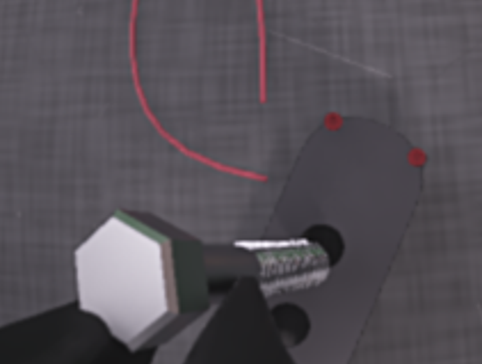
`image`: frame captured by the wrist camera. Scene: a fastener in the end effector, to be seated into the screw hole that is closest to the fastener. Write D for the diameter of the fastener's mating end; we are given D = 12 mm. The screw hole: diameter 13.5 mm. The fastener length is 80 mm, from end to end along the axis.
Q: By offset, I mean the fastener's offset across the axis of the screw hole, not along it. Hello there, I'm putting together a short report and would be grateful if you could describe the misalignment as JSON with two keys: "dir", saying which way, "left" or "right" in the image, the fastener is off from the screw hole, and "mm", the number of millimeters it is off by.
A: {"dir": "left", "mm": 2}
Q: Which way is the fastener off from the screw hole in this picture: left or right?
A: left
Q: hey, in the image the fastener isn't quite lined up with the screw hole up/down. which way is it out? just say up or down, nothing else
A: down
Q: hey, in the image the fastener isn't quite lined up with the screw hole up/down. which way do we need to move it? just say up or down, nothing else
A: up
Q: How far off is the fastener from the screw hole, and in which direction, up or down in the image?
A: 4 mm down
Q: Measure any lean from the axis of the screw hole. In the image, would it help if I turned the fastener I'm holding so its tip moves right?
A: No
